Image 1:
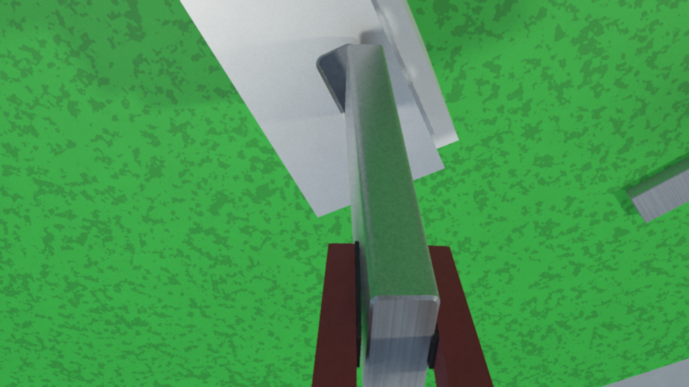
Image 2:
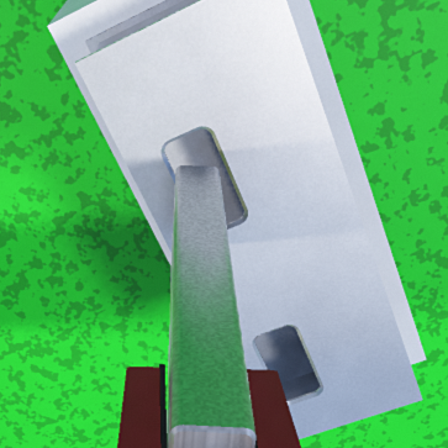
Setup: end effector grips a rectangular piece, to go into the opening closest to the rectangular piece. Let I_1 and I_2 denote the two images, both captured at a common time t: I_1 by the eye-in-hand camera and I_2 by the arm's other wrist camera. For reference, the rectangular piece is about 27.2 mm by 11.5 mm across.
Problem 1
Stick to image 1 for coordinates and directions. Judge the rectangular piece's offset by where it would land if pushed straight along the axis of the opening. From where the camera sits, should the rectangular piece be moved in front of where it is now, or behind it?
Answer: behind

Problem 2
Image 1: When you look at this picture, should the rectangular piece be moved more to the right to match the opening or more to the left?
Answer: left

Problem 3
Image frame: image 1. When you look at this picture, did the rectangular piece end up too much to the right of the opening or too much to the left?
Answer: right

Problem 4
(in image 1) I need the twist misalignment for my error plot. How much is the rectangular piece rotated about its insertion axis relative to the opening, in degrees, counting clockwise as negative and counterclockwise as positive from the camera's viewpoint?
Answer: -27°

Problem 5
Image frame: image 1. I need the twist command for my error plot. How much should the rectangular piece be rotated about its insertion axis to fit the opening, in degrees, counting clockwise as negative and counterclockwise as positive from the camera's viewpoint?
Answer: 27°

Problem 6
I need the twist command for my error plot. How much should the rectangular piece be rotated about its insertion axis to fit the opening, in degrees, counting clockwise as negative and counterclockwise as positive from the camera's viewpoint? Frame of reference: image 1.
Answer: 27°

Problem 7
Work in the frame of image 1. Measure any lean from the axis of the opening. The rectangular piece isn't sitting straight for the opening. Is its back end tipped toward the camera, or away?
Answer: Away

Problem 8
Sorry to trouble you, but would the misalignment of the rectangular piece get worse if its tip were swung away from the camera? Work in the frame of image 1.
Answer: No

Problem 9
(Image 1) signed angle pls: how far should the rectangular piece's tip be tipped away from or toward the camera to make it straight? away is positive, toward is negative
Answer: +2°
